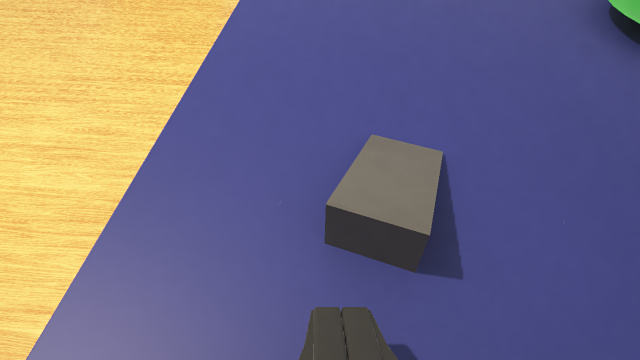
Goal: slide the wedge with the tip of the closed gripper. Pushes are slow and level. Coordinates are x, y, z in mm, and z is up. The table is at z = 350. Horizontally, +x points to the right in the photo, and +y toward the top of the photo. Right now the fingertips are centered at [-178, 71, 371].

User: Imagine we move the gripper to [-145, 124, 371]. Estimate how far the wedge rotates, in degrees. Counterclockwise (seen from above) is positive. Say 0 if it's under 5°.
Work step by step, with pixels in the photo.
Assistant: The push goes from [340, 329] to [404, 219].
In the photo, it goes mostly up.
The center of mass is at [387, 197]. Projected to the push's height, it's at [389, 184].
The push's line passes right of the center of mass.
Pushing up, right of the center of mass, turns it counterclockwise.
Answer: 16

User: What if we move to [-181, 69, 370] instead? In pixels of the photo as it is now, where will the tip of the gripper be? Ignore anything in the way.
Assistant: [332, 334]
